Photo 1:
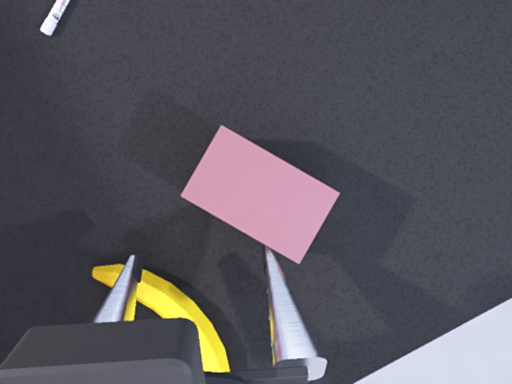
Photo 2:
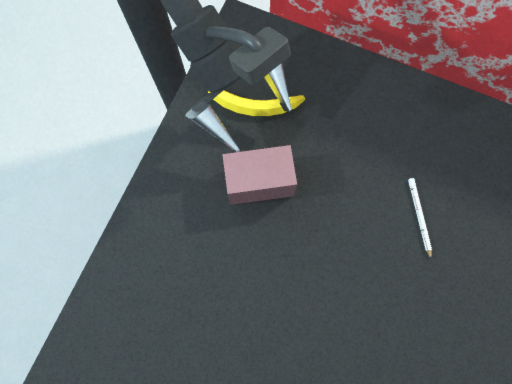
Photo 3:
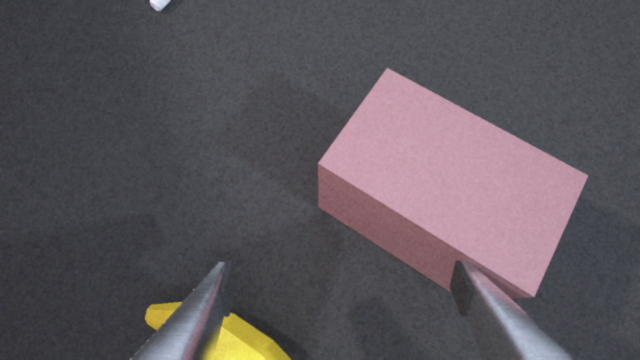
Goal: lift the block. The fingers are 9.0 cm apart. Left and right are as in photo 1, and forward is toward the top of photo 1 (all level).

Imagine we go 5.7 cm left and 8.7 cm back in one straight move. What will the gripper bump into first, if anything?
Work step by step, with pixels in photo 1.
Path of the gripper's tip: (201, 255) to (125, 372)
Height above the table: 5.7 cm to 5.7 cm
Nothing is in the way.
Answer: Nothing
